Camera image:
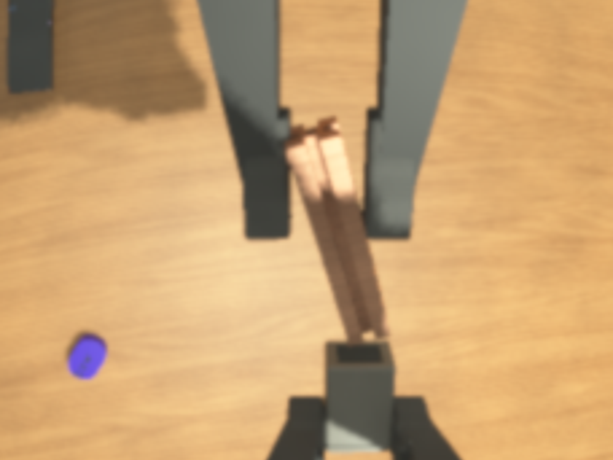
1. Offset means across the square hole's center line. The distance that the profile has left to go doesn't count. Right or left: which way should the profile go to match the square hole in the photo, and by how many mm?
Left, 1.7 mm

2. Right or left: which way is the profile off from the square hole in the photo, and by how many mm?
Right, 1.7 mm

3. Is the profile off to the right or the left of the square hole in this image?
The right

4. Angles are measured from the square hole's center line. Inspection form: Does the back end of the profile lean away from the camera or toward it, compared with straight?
The back end leans 22° toward the camera.

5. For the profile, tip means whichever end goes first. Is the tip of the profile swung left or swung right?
It's swung right.

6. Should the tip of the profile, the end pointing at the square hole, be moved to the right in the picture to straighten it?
No

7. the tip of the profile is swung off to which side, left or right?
right
